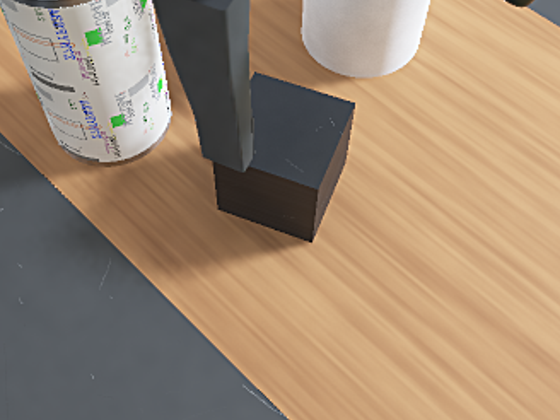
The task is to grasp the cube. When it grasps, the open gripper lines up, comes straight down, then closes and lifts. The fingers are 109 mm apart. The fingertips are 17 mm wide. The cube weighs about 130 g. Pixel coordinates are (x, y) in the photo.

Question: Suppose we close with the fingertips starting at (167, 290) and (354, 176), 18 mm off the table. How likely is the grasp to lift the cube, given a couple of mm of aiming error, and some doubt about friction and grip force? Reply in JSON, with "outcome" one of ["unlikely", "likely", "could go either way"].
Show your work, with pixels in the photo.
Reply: Way in: clear.
The fingers overlap it by 34 mm from their tips.
They meet a corner or a slope.
That's too steep for friction to hold.
Answer: {"outcome": "unlikely"}
